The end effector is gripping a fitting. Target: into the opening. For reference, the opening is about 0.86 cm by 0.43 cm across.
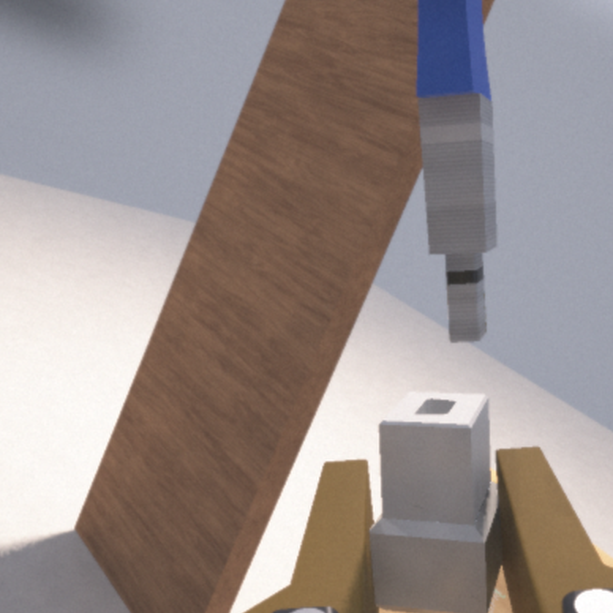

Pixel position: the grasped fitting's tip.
x=469, y=337

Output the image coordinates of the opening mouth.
x=436, y=406

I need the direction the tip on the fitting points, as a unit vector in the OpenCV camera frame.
[0.06, 1.00, 0.04]

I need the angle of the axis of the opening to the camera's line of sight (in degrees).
75

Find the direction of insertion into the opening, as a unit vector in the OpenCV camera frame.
[0.04, 1.00, 0.04]

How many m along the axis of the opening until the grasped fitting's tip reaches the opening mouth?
0.0093 m

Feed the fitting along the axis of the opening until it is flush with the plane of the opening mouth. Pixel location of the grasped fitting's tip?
x=471, y=408

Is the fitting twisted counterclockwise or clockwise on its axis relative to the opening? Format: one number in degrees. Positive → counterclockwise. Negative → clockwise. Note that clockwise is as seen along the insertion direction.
0

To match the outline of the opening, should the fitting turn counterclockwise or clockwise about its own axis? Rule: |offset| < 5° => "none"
none

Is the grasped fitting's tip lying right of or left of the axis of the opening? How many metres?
0.0045 m right

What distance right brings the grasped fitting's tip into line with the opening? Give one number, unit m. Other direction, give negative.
-0.0045

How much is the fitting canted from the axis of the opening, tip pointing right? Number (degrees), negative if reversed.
+1

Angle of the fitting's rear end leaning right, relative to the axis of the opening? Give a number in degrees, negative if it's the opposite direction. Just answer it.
-1
